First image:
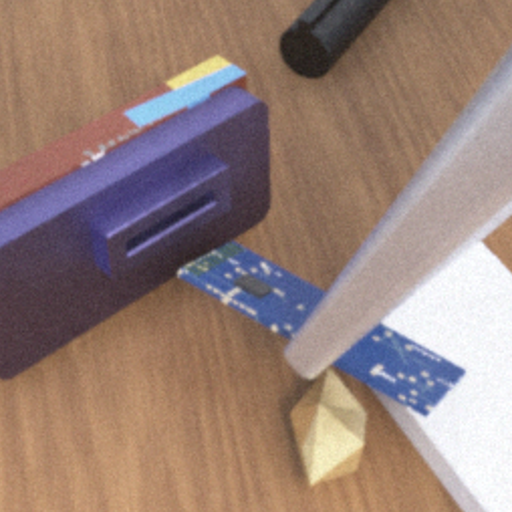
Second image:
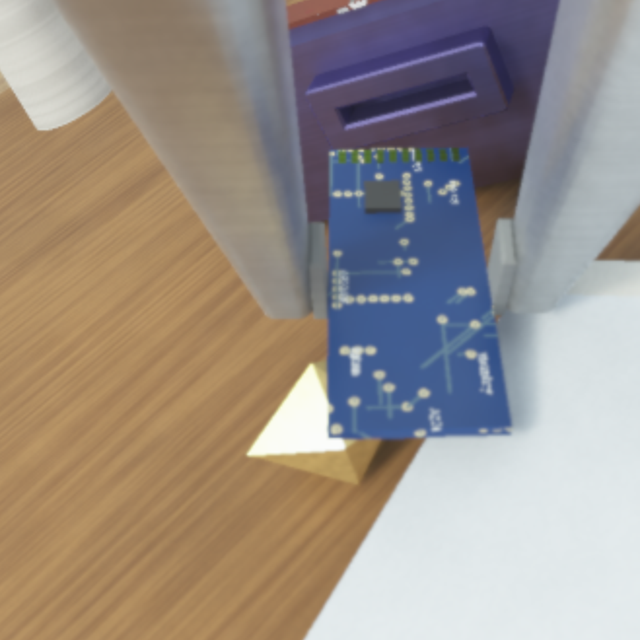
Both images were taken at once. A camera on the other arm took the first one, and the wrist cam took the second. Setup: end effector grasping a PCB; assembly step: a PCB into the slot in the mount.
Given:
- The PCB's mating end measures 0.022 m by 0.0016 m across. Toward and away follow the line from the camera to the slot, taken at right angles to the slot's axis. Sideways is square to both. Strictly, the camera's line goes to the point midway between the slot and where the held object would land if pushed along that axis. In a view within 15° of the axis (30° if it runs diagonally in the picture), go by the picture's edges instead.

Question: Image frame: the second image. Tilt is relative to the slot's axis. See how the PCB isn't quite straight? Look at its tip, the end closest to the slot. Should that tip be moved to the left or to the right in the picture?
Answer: Right
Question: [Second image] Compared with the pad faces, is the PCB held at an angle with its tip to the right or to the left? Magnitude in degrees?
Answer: 0°
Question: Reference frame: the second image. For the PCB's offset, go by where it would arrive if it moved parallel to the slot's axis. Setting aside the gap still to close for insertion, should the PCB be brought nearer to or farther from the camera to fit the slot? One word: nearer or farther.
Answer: nearer
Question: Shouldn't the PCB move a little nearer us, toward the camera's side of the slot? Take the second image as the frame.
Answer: Yes
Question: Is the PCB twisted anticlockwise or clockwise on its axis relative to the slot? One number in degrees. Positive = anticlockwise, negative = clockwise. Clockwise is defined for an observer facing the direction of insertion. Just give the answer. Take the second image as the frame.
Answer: -24
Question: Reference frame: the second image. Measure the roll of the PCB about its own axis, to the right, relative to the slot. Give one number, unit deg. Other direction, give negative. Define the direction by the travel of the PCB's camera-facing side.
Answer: 24
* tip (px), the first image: (205, 257)
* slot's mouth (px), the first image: (172, 222)
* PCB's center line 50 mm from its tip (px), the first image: (412, 373)
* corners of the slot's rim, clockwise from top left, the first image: (127, 242), (214, 190), (215, 202), (129, 254)
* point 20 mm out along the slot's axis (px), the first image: (235, 269)
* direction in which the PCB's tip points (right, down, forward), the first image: [-0.83, -0.46, 0.31]
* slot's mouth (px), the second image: (403, 102)
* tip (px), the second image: (398, 152)
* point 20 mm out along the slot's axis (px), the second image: (373, 168)
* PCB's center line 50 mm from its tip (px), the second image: (415, 384)
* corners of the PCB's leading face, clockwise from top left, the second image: (330, 149), (467, 146), (466, 154), (330, 157)
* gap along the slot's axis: 10.2 mm
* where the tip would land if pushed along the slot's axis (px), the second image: (412, 119)
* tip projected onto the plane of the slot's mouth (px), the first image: (174, 233)
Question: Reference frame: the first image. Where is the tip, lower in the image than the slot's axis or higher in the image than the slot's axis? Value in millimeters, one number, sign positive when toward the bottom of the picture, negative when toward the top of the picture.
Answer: 1.8
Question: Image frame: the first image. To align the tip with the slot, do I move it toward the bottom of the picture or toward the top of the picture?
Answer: up
